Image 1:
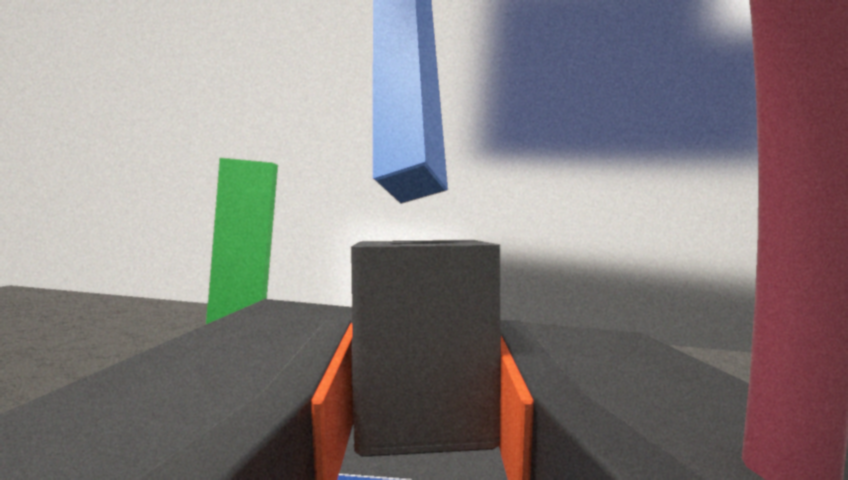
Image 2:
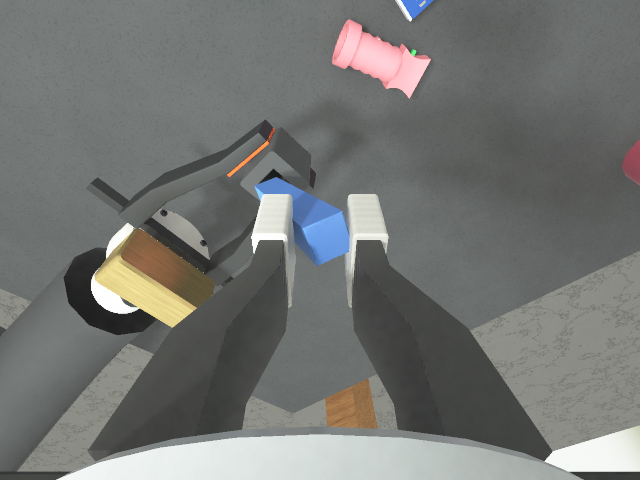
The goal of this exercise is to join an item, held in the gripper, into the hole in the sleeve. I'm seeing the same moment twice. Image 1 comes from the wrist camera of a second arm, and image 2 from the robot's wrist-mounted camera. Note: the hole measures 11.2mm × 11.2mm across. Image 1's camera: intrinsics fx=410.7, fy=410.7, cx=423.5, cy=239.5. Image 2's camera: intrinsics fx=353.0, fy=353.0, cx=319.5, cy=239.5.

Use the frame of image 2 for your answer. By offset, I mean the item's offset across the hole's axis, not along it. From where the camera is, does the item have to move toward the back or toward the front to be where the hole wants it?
back
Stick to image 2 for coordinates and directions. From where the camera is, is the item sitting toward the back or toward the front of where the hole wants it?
front
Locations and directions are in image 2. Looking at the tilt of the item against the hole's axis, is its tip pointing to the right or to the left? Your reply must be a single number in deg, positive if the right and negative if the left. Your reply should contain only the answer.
-12
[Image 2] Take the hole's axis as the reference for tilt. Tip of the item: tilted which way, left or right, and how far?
12° to the left
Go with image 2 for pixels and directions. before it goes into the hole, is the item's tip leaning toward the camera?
no
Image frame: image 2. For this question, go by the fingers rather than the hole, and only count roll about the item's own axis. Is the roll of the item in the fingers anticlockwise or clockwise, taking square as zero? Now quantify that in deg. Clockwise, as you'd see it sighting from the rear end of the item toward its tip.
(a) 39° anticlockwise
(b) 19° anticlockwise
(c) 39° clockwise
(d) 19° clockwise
b
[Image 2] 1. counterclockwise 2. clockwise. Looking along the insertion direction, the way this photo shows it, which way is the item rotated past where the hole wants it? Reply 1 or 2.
2
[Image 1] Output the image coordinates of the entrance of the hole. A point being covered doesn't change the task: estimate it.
[421, 242]
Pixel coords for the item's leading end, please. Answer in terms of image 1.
[411, 186]
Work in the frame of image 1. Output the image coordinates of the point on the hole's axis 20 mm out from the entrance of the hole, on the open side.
[420, 134]
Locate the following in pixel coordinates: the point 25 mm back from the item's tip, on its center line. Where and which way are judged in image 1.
[407, 85]
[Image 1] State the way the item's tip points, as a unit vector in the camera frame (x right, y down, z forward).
[0.05, 0.91, -0.42]
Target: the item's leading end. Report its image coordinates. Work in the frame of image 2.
[269, 192]
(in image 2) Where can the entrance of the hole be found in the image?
[274, 184]
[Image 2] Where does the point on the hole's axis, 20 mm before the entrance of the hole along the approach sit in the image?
[269, 205]
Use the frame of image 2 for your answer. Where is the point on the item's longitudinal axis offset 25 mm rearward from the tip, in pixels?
[281, 201]
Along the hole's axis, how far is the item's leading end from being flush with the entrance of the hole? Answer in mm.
10.4 mm
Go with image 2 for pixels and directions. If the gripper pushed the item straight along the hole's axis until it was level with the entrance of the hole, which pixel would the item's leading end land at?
[272, 181]
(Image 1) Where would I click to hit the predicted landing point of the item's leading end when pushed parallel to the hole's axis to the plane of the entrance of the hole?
[412, 242]
